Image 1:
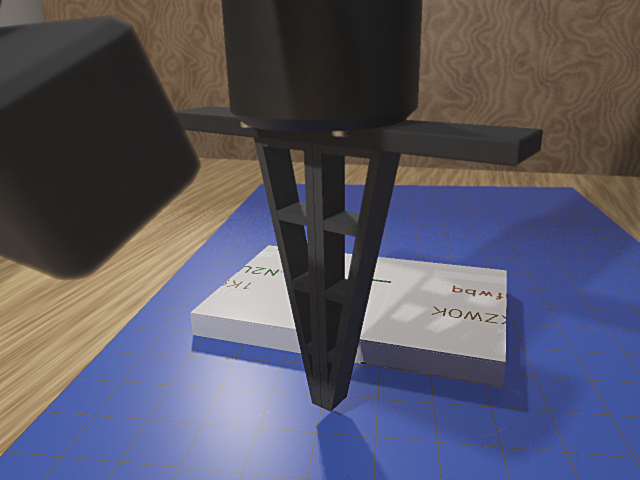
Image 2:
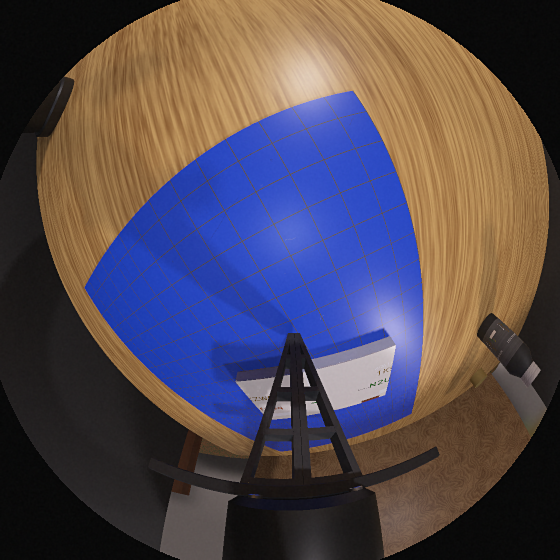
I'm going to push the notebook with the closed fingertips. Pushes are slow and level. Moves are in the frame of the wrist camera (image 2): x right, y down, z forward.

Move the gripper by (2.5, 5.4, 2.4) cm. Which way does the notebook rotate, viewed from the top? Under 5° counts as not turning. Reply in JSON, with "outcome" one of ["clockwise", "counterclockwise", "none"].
{"outcome": "none"}

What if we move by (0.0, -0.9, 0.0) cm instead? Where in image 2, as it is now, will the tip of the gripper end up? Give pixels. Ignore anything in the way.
(293, 326)

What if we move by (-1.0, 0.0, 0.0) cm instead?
(280, 338)
